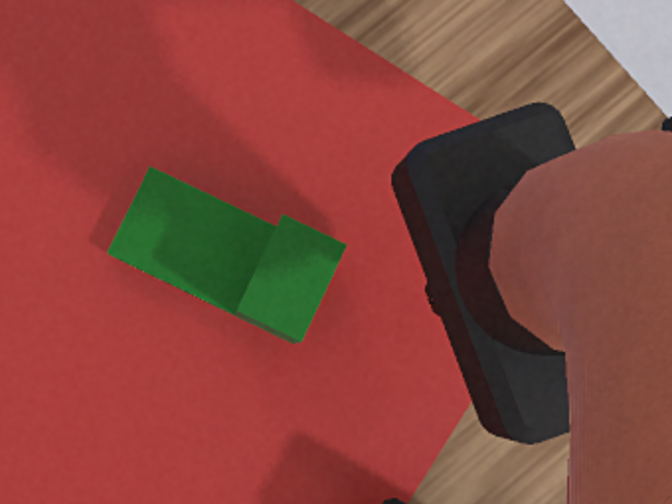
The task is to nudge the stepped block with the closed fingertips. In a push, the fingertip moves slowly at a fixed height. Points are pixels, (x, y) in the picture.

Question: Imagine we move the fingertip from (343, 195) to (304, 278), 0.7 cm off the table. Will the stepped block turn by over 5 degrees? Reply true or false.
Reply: true
